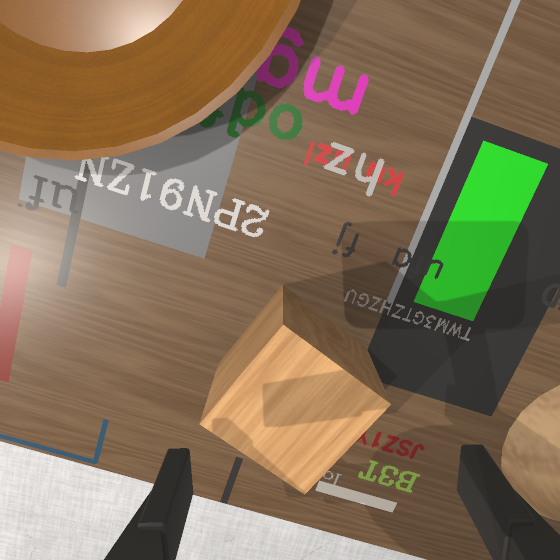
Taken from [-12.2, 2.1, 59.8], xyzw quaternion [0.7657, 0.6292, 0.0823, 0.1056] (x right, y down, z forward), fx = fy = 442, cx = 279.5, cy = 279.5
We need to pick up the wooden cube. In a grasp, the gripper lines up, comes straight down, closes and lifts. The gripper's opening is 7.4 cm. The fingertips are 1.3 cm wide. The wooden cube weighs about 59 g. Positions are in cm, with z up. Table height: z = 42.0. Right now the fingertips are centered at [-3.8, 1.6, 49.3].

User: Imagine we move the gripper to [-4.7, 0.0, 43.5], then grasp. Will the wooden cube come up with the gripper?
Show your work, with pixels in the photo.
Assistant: Open fingertips: [176, 359] and [360, 356]
Their height above the table: 1.5 cm
Way in: a finger hits the wooden cube at [376, 414].
Answer: No.

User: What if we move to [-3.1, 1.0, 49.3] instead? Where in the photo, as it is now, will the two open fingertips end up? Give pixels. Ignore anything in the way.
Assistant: [178, 494] and [439, 491]
